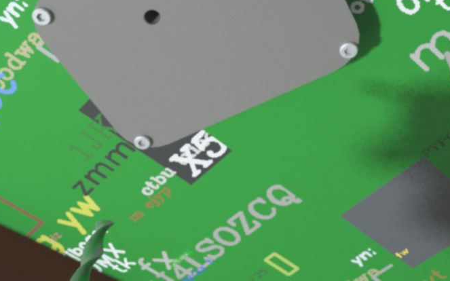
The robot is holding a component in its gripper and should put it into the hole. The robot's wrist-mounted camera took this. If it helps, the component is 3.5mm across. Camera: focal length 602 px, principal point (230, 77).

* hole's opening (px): (152, 17)
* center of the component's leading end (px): (105, 223)
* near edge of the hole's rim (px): (154, 10)
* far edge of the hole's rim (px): (150, 24)
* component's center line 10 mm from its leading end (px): (89, 260)
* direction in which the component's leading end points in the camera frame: [0.07, -0.41, 0.91]
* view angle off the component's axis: 41°
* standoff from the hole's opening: 81 mm
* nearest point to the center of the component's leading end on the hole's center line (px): (104, 220)
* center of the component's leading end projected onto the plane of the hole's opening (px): (152, 19)
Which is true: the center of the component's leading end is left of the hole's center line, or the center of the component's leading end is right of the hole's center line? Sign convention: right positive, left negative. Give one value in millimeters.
0
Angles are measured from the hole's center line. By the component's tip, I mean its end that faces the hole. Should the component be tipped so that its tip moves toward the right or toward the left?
Its tip should move toward the left.
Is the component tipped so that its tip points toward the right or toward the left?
Its tip points toward the right.
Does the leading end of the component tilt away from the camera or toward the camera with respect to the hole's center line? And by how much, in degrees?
away, 7°
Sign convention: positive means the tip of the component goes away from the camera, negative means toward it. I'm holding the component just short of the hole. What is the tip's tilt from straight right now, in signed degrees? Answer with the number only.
7
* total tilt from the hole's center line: 9°
